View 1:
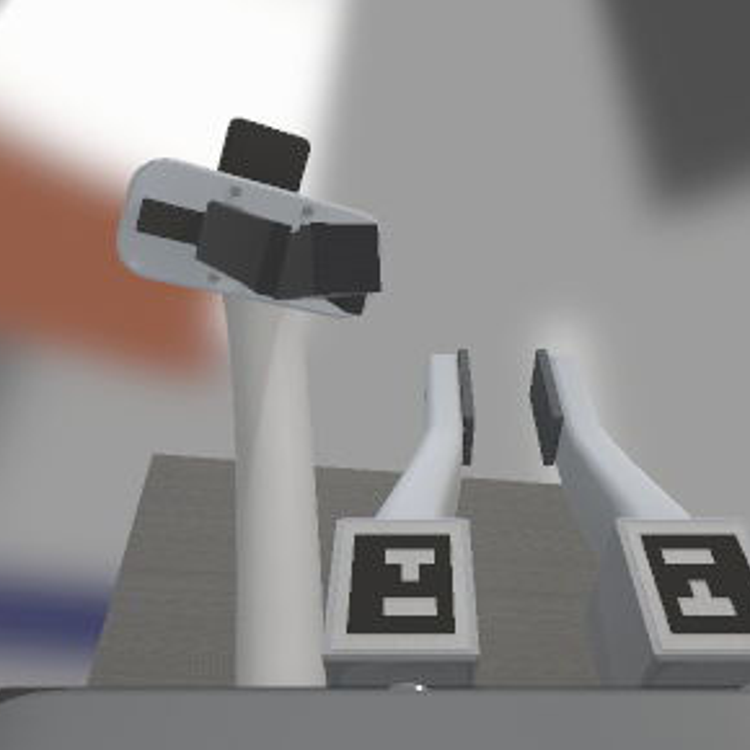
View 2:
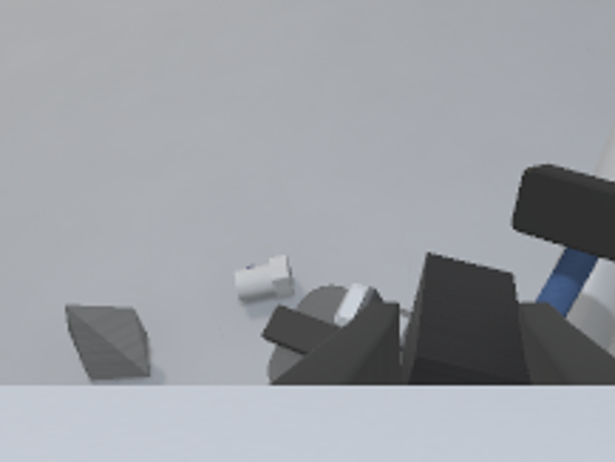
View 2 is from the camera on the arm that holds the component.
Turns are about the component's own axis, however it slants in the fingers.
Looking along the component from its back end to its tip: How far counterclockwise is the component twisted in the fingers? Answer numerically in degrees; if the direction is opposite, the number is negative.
-14

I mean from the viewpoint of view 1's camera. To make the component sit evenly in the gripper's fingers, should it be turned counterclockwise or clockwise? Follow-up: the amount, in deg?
14° clockwise

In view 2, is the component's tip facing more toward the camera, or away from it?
Away

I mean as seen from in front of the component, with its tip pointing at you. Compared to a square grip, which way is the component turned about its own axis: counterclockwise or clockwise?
Counterclockwise
